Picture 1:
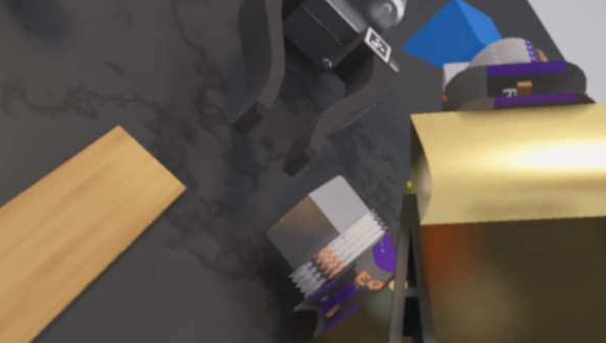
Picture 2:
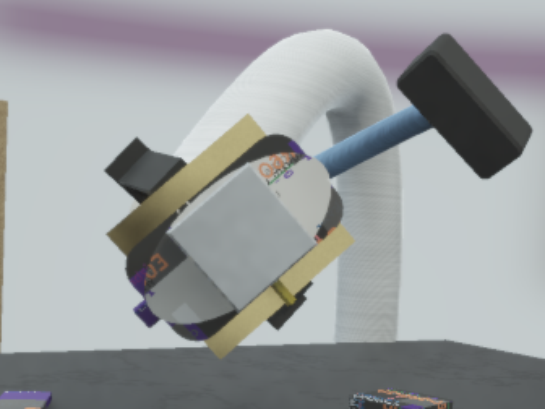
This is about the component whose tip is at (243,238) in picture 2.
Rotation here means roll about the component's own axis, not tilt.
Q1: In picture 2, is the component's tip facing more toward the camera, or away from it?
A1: Toward

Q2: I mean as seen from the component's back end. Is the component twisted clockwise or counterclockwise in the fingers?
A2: Counterclockwise
